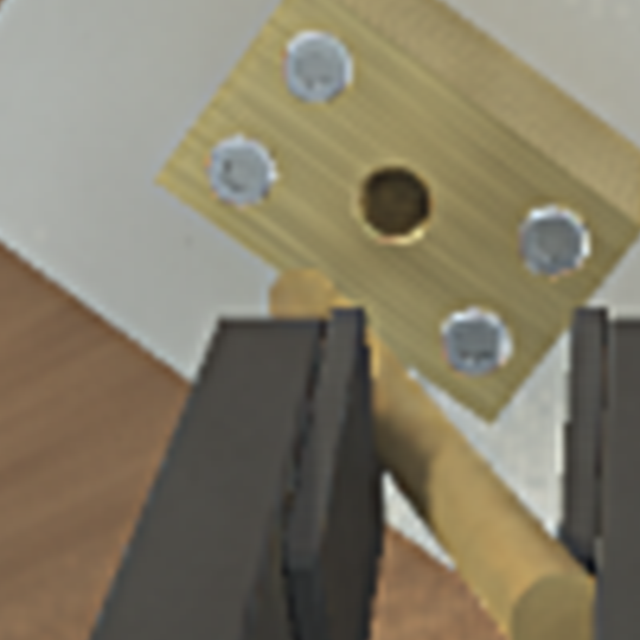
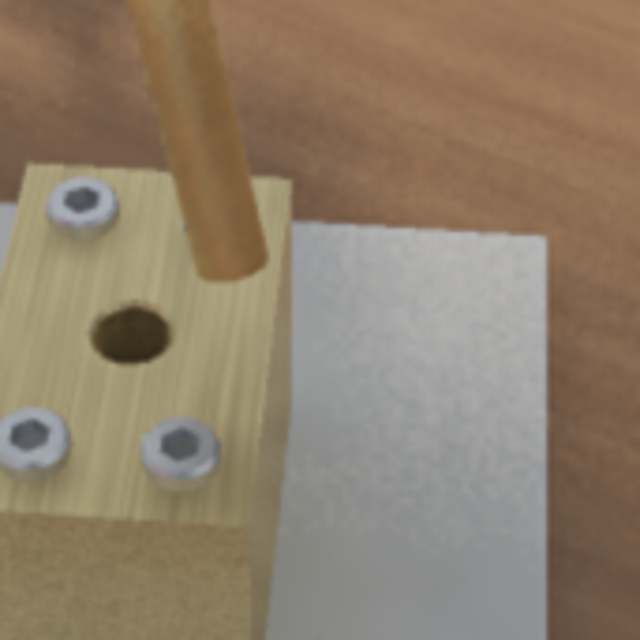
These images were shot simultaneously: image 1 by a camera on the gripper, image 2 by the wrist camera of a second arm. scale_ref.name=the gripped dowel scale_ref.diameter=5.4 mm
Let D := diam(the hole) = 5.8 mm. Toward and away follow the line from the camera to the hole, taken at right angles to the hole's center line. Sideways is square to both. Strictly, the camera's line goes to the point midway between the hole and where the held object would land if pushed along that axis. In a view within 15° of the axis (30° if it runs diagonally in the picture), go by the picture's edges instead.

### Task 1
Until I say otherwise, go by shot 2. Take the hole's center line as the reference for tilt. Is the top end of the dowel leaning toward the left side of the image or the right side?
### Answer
Left side

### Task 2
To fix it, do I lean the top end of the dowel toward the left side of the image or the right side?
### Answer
Right side

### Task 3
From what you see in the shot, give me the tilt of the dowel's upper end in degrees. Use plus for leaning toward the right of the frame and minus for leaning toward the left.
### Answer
-10°

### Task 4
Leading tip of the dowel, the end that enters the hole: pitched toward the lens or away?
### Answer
Toward the lens

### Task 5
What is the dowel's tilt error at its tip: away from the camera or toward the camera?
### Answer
The tip is off by 18° toward the camera.

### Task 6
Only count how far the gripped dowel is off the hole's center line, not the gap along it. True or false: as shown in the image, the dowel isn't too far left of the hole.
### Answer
True

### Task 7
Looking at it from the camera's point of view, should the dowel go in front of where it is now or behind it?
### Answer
behind

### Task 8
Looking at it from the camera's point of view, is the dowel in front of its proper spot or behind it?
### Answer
front

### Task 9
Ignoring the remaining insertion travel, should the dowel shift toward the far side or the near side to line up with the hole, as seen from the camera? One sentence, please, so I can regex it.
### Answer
It should shift toward the far side.
